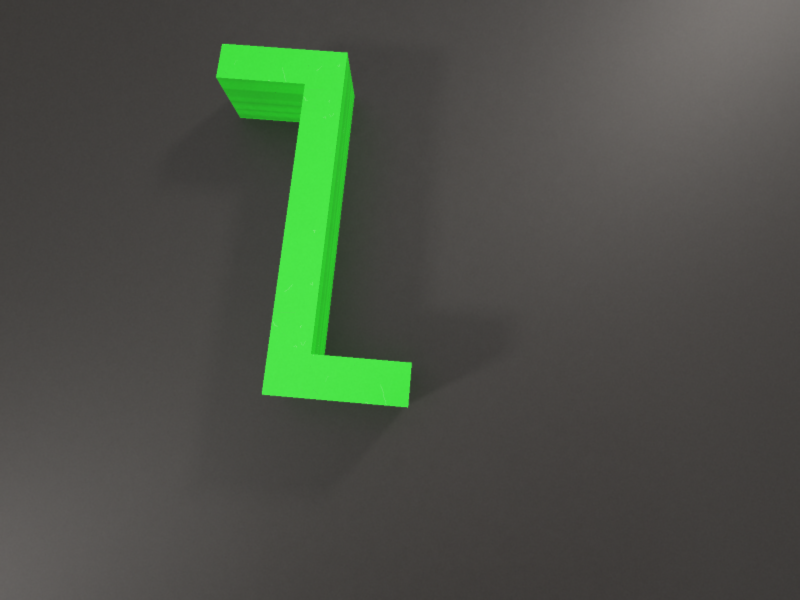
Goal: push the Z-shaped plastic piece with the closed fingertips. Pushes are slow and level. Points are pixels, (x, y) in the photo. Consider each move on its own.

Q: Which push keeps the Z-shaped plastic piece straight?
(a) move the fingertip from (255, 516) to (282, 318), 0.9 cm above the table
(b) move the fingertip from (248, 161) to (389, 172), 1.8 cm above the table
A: (a)

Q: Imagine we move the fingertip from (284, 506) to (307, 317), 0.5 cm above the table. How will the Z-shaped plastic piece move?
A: It slides along with almost no turn.

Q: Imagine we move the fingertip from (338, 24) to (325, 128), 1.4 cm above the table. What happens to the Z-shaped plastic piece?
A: It slides along with almost no turn.

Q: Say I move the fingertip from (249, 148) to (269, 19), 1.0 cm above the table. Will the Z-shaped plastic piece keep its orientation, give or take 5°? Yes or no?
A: No

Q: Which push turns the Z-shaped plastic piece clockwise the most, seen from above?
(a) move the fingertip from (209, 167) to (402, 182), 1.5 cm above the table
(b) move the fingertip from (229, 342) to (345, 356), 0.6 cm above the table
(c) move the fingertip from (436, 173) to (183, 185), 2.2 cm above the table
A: (a)

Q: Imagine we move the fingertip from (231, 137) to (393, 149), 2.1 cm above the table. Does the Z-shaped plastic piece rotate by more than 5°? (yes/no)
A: yes

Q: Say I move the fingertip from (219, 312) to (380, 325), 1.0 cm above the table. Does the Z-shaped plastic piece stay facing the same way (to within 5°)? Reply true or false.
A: false

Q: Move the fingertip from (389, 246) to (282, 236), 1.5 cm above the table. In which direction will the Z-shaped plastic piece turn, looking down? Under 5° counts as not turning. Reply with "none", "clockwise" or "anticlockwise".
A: clockwise

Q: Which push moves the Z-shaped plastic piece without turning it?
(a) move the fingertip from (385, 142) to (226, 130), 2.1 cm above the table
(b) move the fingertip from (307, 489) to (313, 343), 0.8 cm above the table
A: (b)
